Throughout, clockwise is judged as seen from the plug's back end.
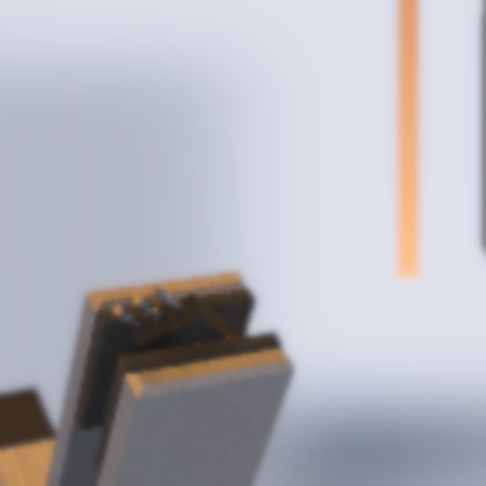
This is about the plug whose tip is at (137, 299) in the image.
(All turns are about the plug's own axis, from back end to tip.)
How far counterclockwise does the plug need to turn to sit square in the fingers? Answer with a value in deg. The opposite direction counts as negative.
-12
